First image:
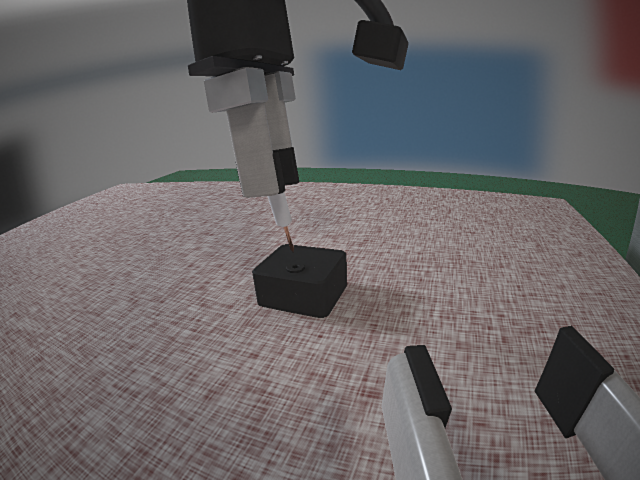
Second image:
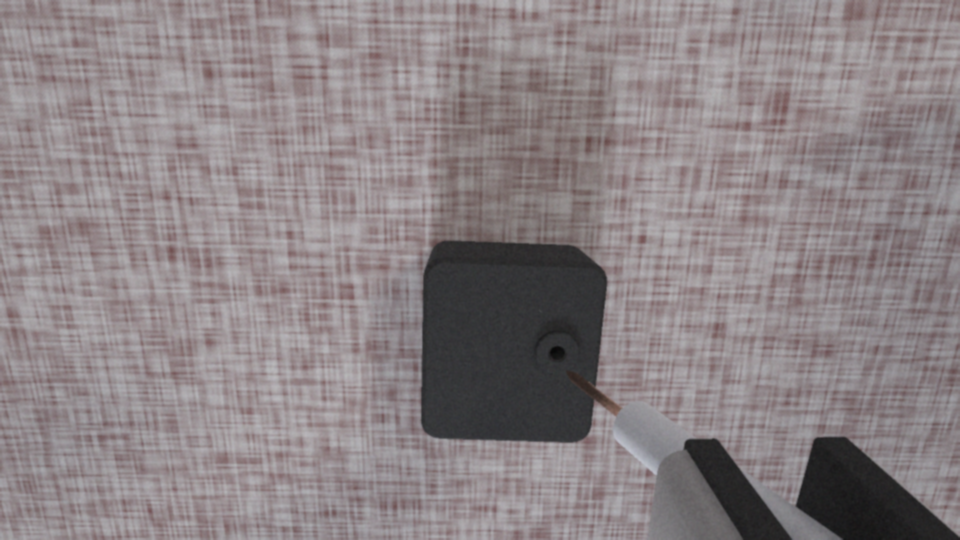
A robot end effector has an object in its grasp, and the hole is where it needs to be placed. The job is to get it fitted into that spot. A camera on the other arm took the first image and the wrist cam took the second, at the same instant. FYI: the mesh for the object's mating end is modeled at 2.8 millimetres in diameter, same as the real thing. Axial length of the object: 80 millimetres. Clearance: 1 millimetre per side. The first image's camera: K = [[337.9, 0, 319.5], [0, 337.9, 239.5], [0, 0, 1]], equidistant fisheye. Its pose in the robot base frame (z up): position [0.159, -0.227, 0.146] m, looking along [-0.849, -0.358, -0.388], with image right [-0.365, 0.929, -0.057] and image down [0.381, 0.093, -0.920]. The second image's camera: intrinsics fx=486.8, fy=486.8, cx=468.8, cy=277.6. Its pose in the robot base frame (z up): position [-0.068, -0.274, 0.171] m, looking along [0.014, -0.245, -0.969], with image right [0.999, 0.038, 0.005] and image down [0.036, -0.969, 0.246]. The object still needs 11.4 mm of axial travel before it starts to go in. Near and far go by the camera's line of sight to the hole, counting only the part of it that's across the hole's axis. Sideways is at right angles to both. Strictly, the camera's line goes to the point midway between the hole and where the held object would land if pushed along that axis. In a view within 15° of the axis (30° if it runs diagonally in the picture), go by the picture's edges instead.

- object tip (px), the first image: (293, 252)
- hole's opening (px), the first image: (295, 266)
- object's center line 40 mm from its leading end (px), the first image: (280, 208)
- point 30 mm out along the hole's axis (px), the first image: (291, 228)
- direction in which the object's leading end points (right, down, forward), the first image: [0.16, 0.74, 0.65]
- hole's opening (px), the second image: (557, 353)
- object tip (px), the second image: (566, 371)
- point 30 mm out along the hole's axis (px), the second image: (579, 402)
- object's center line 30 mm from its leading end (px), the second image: (635, 424)
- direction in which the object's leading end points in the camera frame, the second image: [-0.34, -0.23, 0.91]
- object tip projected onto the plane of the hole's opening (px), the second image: (558, 354)
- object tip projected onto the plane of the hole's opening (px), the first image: (294, 266)
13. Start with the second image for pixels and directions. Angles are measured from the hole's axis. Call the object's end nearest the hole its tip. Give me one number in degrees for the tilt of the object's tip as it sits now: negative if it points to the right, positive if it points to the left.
+18°
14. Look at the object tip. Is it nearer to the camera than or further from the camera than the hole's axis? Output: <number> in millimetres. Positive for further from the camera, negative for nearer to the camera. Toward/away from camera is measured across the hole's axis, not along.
1
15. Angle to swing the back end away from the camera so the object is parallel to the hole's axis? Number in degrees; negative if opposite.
-9
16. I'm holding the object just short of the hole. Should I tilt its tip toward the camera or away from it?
Away from the camera.
